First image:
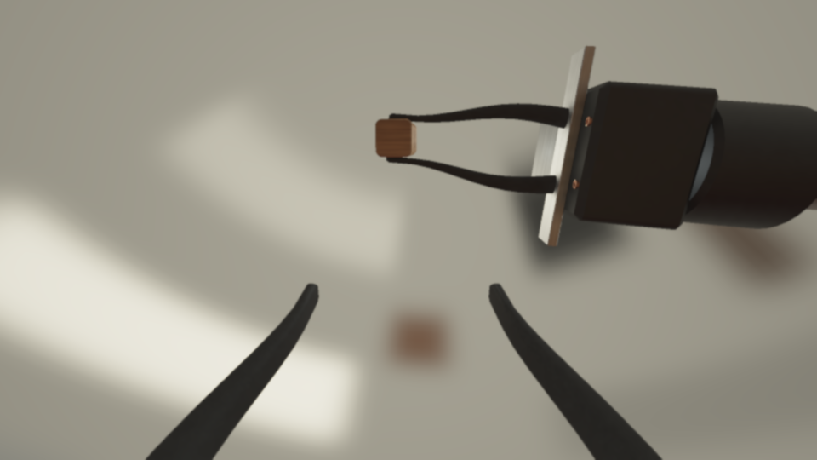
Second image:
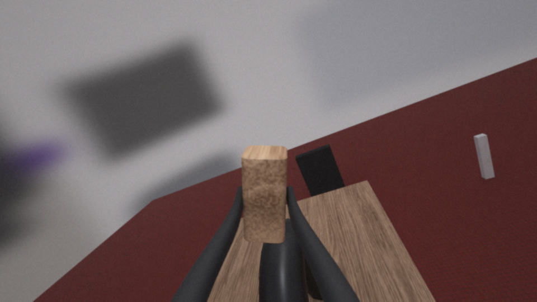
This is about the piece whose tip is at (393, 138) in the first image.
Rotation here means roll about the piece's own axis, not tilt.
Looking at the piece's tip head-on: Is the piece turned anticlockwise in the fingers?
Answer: Yes
